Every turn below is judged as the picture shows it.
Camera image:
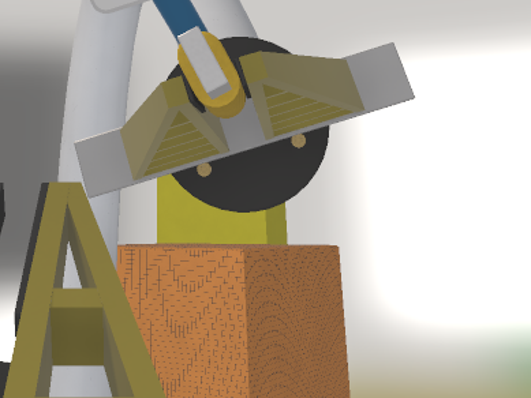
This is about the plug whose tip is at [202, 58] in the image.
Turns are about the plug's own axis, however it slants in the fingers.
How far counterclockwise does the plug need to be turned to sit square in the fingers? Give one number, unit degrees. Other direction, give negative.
-10.6
